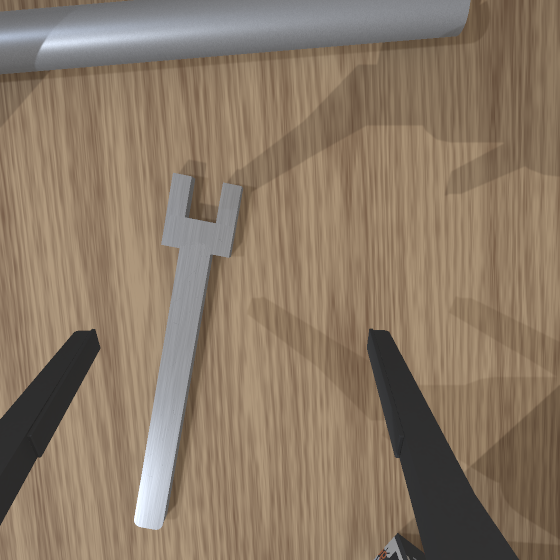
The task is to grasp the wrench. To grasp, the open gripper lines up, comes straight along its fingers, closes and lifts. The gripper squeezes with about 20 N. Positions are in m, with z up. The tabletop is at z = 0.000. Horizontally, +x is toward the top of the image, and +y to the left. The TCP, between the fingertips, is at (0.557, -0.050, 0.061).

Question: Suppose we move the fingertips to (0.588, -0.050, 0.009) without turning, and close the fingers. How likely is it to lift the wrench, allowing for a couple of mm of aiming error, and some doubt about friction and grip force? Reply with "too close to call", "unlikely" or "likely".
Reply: unlikely

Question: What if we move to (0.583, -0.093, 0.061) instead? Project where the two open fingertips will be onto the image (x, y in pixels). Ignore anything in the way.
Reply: (240, 251) and (516, 251)

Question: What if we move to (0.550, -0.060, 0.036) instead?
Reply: (157, 339) and (382, 339)

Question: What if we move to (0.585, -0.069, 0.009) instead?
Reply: (193, 241) and (388, 241)
